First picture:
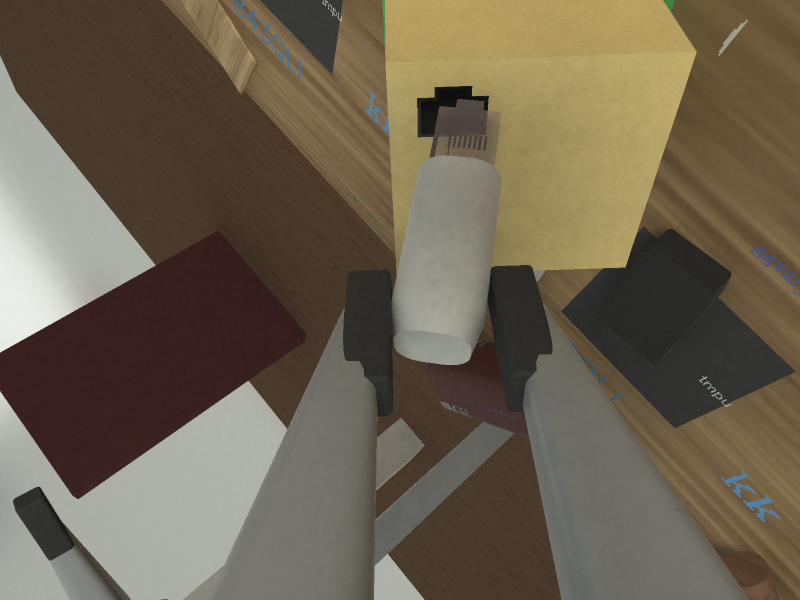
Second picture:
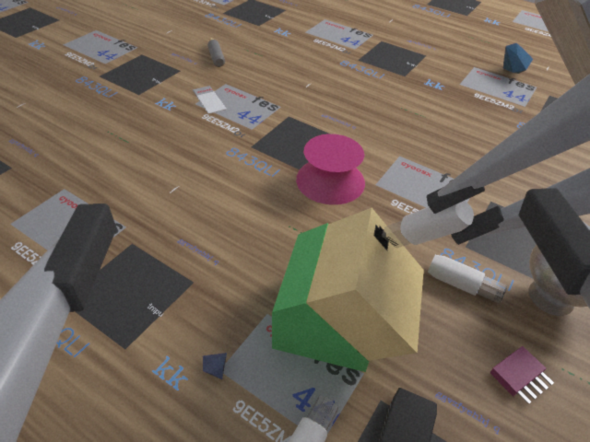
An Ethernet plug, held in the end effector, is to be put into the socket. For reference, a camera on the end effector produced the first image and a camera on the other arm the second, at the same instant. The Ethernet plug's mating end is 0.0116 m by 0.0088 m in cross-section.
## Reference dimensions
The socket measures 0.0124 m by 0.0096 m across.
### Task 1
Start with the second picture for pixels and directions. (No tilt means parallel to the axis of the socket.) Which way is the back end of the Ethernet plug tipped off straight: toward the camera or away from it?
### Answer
The back end is tipped toward the camera.
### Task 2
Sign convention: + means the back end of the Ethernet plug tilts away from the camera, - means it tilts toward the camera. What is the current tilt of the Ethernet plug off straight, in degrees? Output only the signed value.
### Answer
-16
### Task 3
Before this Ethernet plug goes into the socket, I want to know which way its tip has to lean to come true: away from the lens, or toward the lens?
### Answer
Toward the lens
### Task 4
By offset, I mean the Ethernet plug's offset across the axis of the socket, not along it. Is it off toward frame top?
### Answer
No
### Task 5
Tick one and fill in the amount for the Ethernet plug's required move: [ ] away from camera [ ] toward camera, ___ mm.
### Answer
Toward camera, 2.9 mm
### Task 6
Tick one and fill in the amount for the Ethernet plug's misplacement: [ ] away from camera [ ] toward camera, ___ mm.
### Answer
Away from camera, 2.9 mm
